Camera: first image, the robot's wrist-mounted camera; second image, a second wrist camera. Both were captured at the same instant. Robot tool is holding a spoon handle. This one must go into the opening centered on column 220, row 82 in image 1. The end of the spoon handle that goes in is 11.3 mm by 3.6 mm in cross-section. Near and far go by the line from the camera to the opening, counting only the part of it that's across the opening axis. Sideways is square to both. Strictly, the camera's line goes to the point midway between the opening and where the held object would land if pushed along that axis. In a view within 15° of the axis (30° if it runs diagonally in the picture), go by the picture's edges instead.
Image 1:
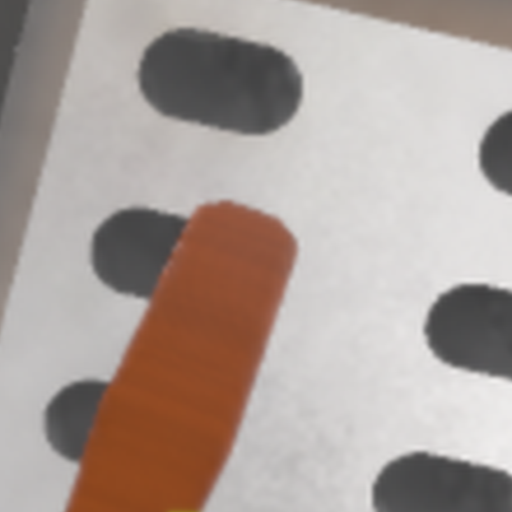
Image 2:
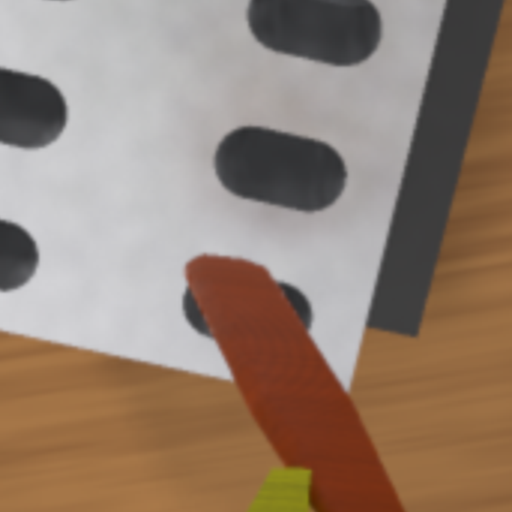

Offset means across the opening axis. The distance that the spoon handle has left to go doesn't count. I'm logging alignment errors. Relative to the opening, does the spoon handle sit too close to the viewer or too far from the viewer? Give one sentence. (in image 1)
It sits too far from the viewer.
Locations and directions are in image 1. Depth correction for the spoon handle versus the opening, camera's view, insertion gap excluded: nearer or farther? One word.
nearer
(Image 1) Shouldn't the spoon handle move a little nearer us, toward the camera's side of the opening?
Yes
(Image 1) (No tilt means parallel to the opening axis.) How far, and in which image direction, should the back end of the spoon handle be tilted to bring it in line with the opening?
17° to the right
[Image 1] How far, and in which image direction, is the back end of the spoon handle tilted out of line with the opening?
17° to the left
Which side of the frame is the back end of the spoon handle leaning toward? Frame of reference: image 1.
Left
